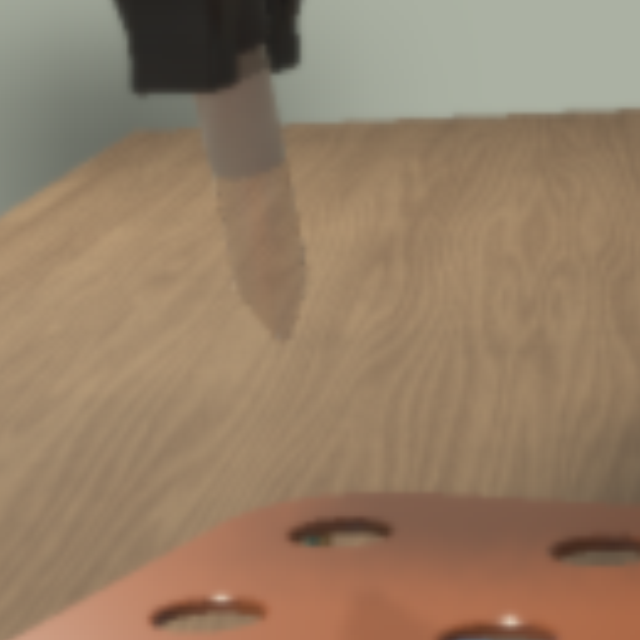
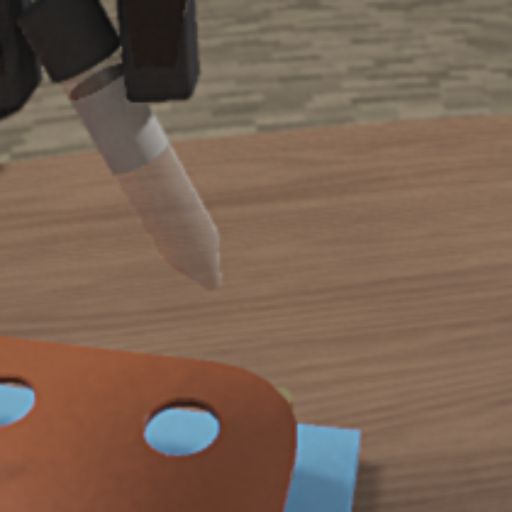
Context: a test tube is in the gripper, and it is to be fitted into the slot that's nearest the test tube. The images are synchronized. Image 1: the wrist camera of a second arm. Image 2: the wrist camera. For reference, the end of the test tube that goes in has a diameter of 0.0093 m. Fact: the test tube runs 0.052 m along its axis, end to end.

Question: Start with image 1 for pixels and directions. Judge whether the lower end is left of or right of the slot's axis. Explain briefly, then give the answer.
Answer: Lower end at (282, 336), slot at (340, 532)
Gap along the axis ≈ 23.3 mm
Pushed straight in, it lands at (294, 516)
Its miss has a component of 45.4 px left
Scale that way ≈ 7.98 px/mm
Offset = 45.4 / 7.98 = 5.7 mm
So: Left
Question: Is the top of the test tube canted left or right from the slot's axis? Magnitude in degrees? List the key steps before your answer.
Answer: Lower end at (282, 336)
30 mm back along its center line: (240, 124)
If it were straight, that would be at (268, 97)
The difference has a component of 28.4 px left
At about 8.26 px/mm, that's 28.4 / 8.26 = 3.4 mm
Its top leans asin(3.4 / 30) = 7° that way, so its lower end points right
So: 7° left
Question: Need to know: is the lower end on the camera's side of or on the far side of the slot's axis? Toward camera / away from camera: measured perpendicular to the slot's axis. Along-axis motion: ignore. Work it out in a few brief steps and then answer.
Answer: Image 1: lower end at (282, 336), slot at (340, 532)
Image 2: lower end at (214, 285), slot at (181, 425)
Let g be the gap along the axis, d the offset away from image 1's camera, and s the offset to the right in image 1
s ≈ -5.7 mm
In image 1 it looks 24.8 mm out along the axis: 0.96 g + 0.26 d = 24.8
In image 2 it looks 8.4 mm across the axis (right is positive): 1.0 d + 0.08 s = 8.4
Solving: g = 23.4 mm, d = 8.9 mm
So: Far side
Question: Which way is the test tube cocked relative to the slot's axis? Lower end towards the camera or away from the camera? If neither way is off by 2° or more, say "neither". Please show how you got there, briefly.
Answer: If it were straight, the test tube would be seen about 79° from end-on
It's seen about 59° from end-on
Its top leans 79 - 59 = 20° towards the camera, so its lower end points away from the camera
So: Away
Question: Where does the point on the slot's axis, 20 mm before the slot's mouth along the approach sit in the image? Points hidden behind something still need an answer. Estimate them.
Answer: (331, 373)
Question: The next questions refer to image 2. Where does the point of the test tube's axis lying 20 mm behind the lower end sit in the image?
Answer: (155, 184)
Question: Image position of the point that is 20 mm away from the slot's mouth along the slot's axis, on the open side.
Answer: (167, 335)
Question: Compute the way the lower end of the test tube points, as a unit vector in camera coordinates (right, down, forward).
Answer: [0.37, 0.74, 0.56]
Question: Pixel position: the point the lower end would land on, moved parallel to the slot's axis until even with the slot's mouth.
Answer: (224, 392)
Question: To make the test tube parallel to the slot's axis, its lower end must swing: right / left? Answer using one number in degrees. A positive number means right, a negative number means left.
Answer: -21
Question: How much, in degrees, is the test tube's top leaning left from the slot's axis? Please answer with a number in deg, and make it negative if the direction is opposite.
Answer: 21
